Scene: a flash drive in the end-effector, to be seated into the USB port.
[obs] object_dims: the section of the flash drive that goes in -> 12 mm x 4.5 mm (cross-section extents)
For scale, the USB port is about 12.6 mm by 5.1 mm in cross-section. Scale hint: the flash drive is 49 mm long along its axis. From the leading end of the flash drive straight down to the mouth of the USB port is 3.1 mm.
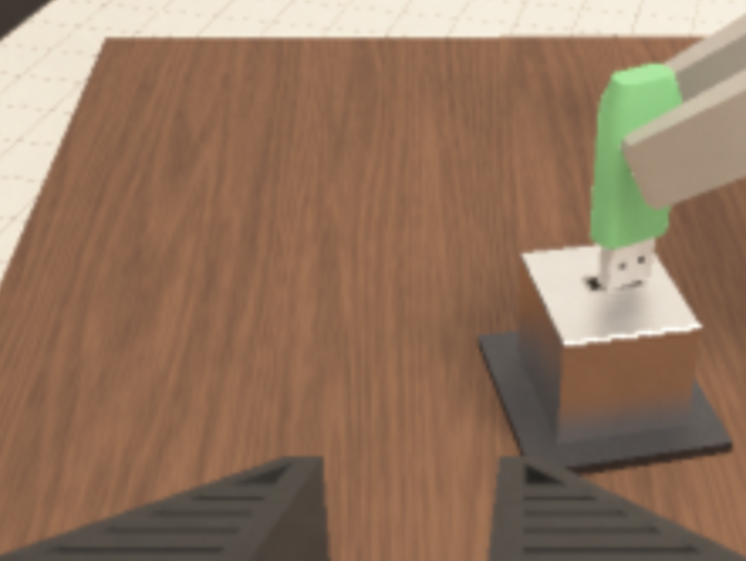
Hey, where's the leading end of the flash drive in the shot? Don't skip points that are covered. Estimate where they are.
(624, 279)
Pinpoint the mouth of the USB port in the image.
(614, 281)
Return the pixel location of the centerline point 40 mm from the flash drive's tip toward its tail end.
(639, 116)
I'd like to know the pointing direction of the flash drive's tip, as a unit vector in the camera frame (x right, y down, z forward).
[-0.03, 0.77, 0.64]
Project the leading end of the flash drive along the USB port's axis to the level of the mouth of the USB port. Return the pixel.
(623, 291)
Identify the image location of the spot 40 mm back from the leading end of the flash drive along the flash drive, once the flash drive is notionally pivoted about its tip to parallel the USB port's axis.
(639, 116)
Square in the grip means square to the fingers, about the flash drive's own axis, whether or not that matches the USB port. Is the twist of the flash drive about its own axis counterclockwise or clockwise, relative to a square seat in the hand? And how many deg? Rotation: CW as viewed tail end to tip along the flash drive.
Unclear from this view: probably between 8° counterclockwise and 36° counterclockwise. I'd look again from closer, or from another side.
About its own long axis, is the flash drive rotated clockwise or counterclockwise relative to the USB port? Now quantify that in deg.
Hard to tell from this view: probably between 11° counterclockwise and 40° counterclockwise. A closer look or another angle would help.
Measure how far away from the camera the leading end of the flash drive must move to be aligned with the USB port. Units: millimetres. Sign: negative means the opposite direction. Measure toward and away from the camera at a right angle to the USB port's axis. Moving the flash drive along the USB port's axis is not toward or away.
3.7
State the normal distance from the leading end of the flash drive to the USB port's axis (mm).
4.4 mm
